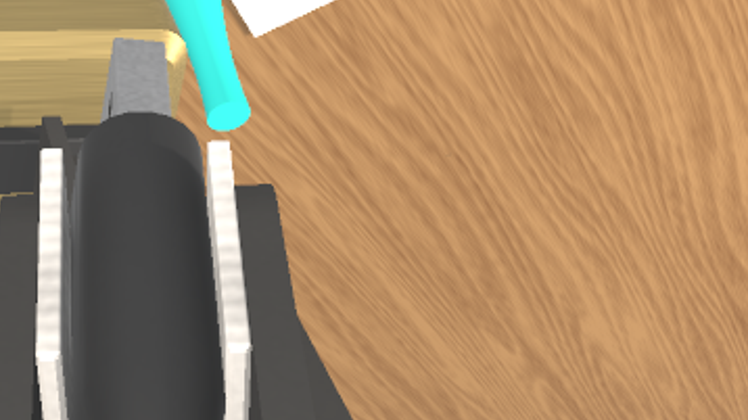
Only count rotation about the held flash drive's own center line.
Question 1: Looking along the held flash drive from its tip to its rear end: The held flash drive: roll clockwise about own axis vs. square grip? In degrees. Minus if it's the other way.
-10

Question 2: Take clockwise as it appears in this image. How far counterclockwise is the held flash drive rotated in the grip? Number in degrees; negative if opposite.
-10
